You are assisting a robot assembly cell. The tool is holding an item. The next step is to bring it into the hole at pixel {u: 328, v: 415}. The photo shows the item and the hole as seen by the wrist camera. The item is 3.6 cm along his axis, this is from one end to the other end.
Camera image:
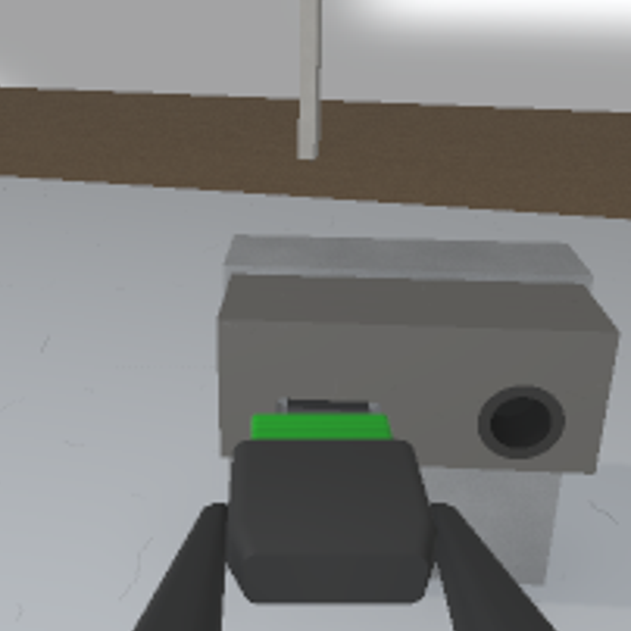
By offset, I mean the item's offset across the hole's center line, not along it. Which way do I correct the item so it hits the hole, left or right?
right

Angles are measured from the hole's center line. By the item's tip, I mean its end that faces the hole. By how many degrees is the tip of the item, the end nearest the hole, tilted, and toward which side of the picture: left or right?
4° to the left

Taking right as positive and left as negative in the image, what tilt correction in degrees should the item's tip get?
4°

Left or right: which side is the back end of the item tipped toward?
Right

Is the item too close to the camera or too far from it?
Too close
